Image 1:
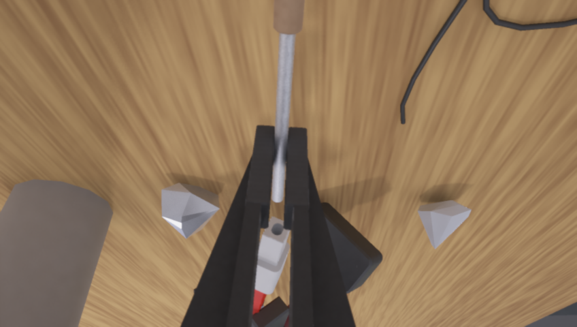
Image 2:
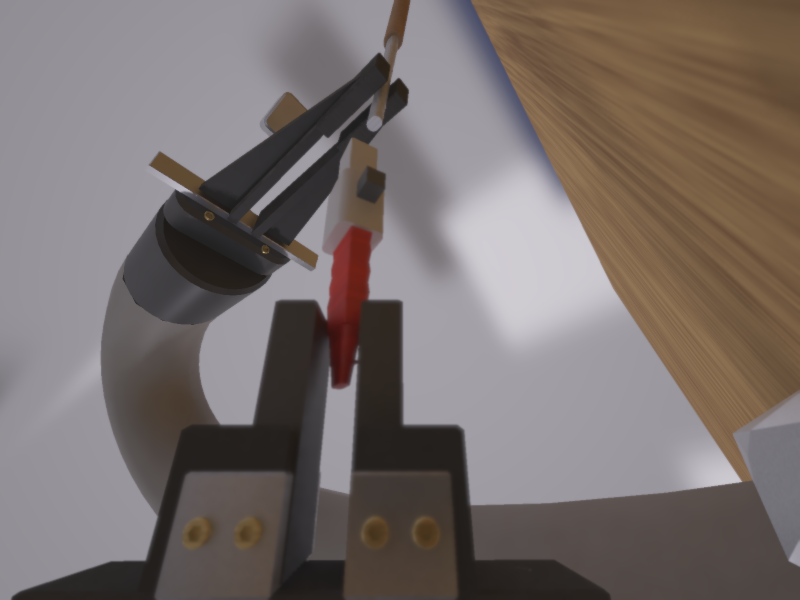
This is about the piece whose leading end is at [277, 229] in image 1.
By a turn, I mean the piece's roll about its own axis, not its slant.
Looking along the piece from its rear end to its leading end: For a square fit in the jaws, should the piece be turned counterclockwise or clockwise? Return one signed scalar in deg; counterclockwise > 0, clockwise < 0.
29
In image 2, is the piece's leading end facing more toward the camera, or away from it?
Away
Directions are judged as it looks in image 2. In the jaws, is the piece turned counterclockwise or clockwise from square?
Clockwise
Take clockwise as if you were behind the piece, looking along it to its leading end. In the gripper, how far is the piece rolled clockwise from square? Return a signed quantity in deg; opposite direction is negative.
29
